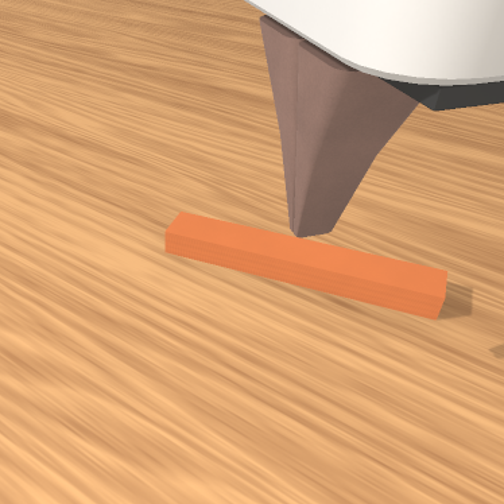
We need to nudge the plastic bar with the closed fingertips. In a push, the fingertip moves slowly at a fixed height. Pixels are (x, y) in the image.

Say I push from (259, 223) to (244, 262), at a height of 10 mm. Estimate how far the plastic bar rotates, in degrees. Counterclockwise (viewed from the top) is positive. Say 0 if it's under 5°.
24
